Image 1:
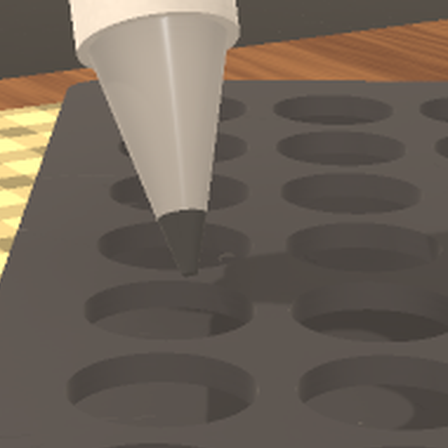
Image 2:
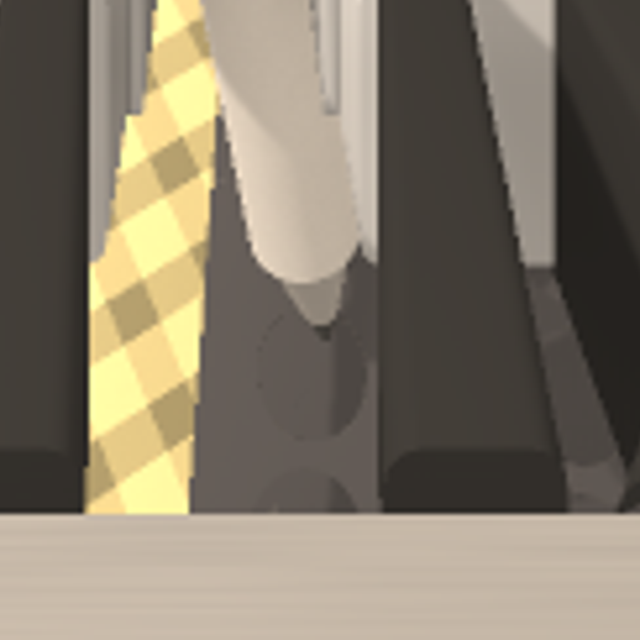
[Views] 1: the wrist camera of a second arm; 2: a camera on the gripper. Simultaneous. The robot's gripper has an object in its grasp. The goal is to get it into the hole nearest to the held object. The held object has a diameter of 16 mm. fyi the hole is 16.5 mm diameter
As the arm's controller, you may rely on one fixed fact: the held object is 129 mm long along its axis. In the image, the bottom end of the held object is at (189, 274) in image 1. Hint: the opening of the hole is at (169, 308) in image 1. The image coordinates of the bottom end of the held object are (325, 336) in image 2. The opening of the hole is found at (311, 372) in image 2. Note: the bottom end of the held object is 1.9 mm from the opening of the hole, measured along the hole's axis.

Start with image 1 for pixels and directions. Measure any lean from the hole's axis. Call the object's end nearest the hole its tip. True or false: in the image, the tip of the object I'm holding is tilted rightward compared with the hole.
True
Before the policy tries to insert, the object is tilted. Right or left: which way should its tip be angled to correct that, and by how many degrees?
Left, 8 degrees
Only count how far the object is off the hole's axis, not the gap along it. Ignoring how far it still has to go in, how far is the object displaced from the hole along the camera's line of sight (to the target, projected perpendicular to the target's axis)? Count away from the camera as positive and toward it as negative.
+4.4 mm
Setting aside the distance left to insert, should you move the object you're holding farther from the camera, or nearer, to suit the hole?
Nearer
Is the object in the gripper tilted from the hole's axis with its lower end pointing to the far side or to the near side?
near side
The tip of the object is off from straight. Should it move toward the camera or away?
away
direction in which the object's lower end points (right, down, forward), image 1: [0.13, 0.99, -0.07]
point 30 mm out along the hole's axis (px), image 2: (310, 367)
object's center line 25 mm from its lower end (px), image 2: (303, 218)
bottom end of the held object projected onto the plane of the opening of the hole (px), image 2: (325, 336)
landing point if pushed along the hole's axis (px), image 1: (189, 293)
